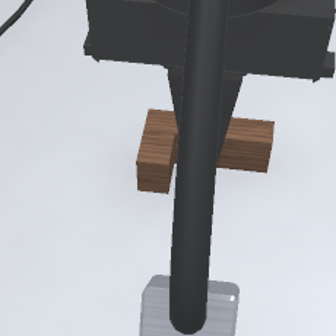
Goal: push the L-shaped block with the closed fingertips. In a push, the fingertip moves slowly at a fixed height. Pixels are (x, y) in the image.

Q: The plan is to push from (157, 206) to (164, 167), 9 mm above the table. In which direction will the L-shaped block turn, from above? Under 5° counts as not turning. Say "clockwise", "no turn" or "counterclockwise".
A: clockwise
